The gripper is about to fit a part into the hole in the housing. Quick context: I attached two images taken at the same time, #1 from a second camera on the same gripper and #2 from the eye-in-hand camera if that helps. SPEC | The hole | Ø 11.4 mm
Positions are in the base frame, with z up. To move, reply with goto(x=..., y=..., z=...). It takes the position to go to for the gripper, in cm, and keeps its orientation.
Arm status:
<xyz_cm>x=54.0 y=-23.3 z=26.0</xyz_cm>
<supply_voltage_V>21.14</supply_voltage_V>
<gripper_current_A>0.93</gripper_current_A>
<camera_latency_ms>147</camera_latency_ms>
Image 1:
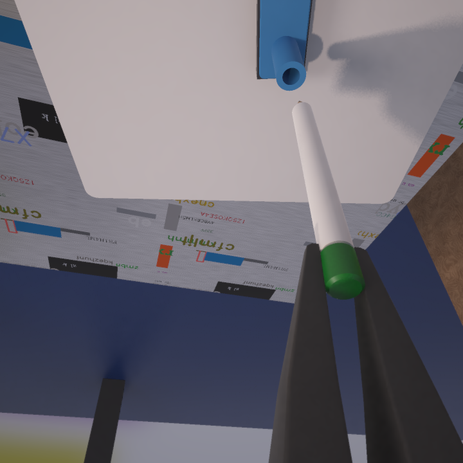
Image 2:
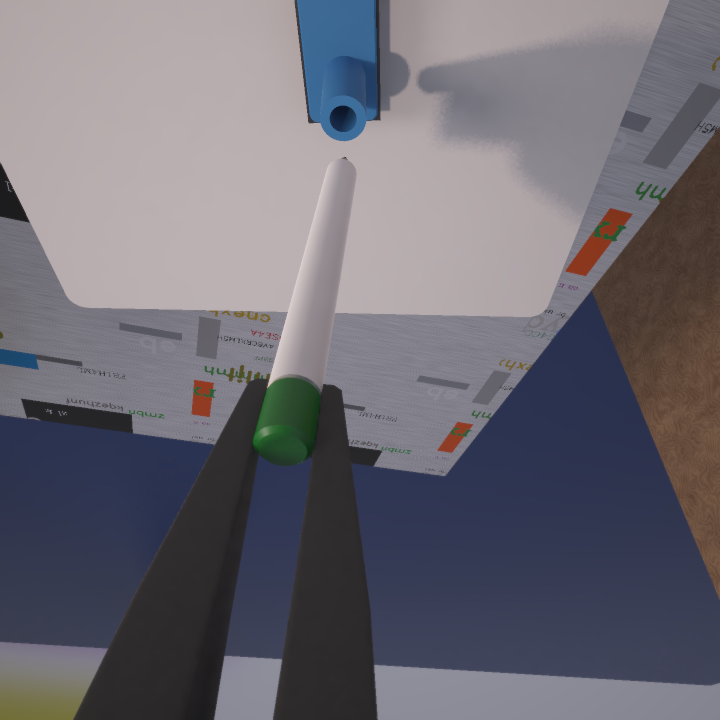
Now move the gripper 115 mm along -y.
goto(x=54.0, y=-34.8, z=26.0)
